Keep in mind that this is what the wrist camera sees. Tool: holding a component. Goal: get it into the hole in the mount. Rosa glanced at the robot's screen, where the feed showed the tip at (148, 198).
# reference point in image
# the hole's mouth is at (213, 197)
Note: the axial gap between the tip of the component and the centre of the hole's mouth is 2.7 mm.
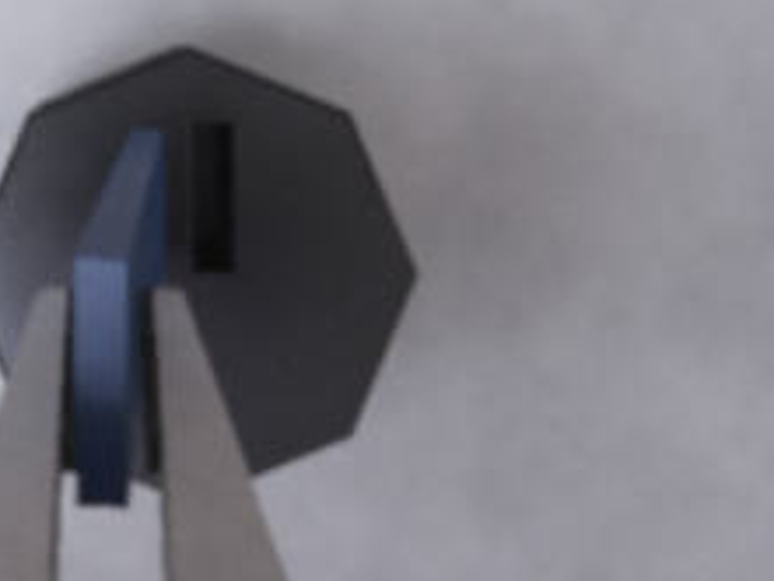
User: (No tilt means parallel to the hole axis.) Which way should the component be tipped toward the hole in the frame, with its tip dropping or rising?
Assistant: dropping
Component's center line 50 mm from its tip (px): (128, 276)
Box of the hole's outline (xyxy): [192, 122, 234, 273]
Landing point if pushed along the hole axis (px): (148, 196)
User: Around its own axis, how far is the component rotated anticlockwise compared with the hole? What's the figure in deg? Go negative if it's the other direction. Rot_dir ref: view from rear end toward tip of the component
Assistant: 0
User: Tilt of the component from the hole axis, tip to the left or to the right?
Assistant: Right
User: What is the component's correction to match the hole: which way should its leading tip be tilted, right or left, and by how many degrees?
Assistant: Left, 5 degrees
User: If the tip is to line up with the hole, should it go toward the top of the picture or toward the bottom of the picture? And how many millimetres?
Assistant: Down, 0.1 mm
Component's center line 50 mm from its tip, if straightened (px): (162, 251)
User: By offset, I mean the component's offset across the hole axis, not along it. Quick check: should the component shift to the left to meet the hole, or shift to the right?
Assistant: It should shift to the right.
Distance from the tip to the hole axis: 11.8 mm
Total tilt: 6°
